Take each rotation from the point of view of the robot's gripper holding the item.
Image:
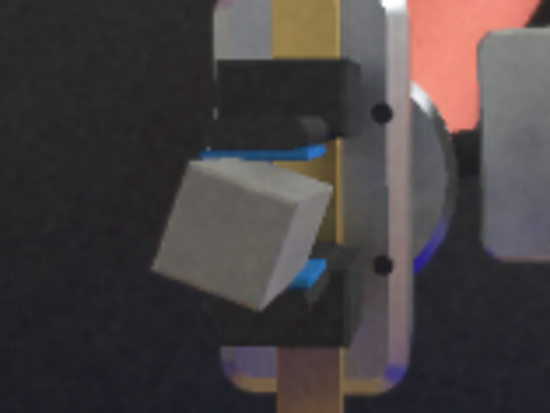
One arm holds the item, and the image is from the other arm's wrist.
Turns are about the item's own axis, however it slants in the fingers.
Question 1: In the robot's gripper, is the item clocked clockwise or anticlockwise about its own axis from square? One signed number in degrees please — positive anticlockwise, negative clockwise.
20
